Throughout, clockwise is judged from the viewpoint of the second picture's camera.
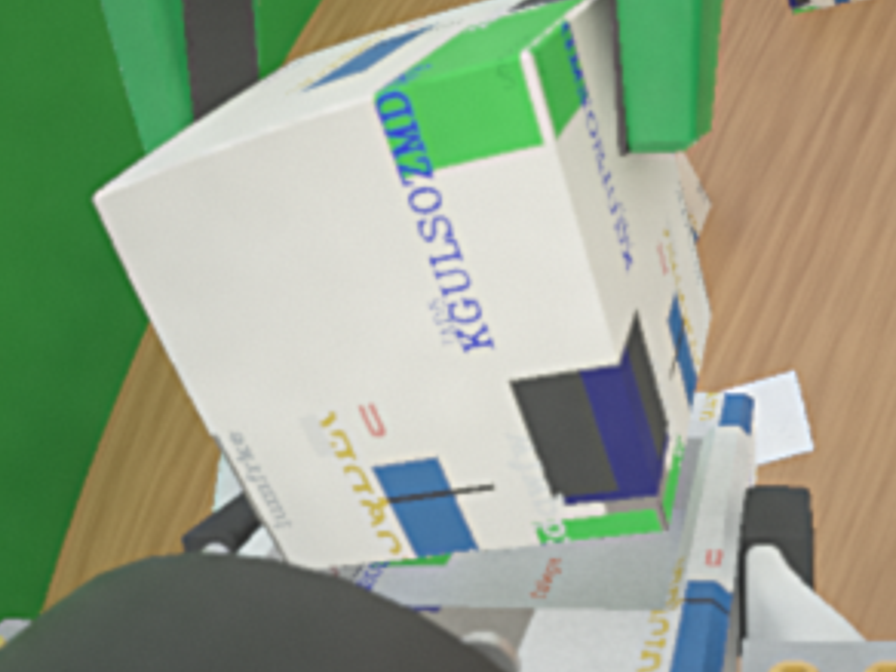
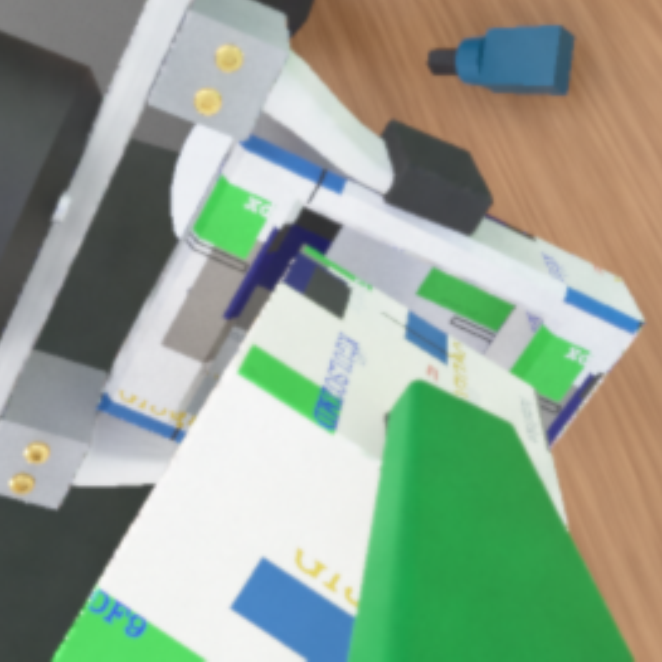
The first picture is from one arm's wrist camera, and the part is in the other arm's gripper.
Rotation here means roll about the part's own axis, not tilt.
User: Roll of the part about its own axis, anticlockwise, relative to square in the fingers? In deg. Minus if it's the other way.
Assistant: +1
